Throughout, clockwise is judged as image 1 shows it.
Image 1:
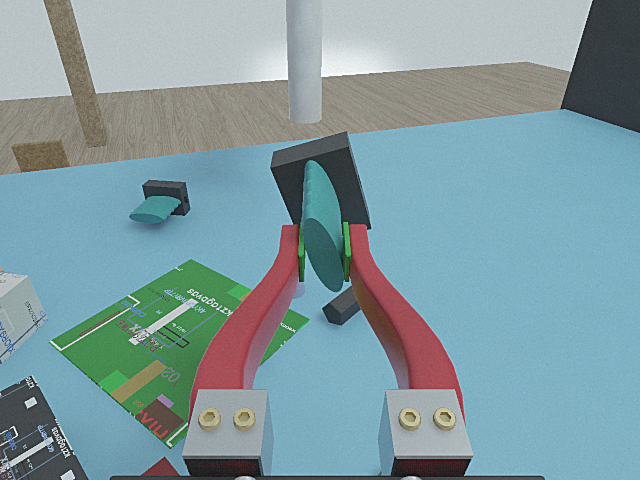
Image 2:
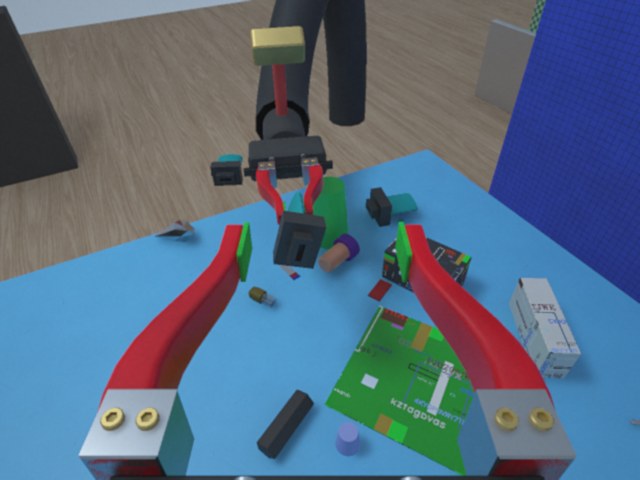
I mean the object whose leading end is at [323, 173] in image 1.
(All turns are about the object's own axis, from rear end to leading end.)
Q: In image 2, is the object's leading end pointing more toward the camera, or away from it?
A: Toward
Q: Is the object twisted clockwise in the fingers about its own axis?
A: No
